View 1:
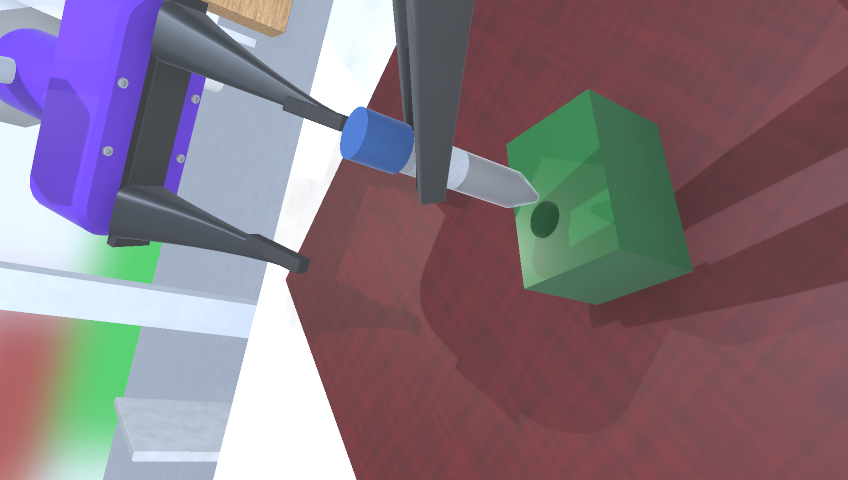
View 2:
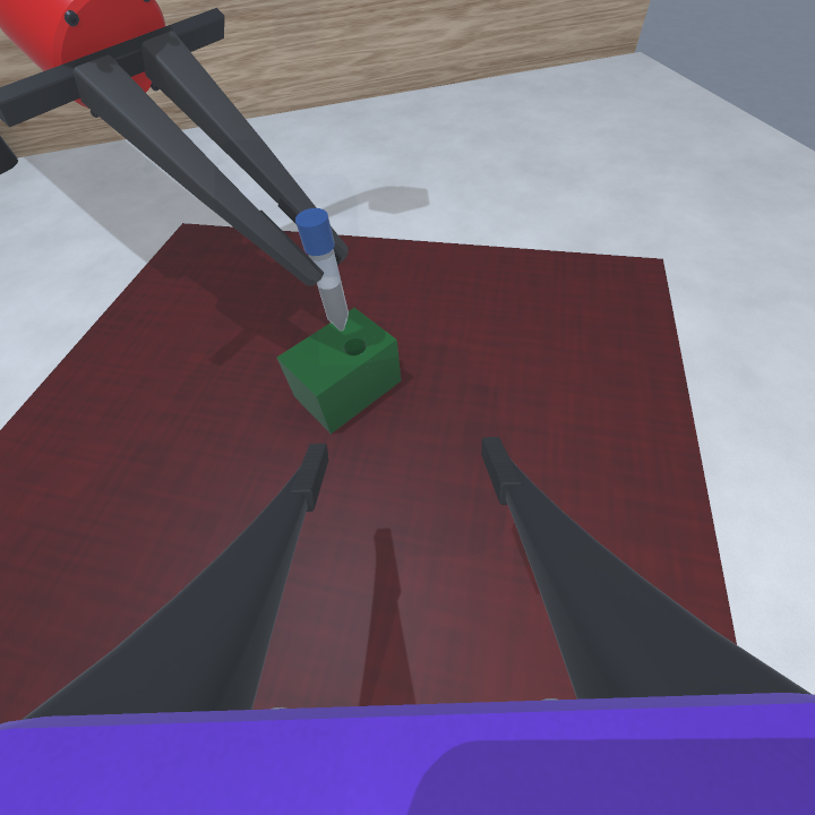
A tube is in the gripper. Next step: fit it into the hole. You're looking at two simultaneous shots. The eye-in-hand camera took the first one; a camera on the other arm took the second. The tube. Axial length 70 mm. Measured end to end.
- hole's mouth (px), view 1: (544, 219)
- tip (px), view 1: (536, 198)
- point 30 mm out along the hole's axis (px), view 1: (479, 198)
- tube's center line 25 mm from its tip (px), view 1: (479, 177)
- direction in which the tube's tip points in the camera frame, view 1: [0.81, 0.21, 0.55]
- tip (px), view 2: (341, 329)
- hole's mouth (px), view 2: (354, 346)
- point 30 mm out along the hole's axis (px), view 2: (346, 308)
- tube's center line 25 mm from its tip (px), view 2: (332, 295)
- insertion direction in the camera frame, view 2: [0.07, 0.58, 0.82]
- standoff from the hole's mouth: 11 mm
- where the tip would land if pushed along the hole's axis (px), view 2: (344, 342)
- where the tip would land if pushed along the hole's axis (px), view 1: (559, 206)

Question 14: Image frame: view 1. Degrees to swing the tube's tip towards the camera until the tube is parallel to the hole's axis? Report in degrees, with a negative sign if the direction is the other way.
0

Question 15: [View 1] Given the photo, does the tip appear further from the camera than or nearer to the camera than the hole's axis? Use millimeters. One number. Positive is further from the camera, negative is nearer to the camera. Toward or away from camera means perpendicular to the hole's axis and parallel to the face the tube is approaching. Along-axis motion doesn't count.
-5

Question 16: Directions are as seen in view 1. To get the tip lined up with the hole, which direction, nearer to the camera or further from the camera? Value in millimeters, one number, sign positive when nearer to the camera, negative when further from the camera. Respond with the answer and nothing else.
-5

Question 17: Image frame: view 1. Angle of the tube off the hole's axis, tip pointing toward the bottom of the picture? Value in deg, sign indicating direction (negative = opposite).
1
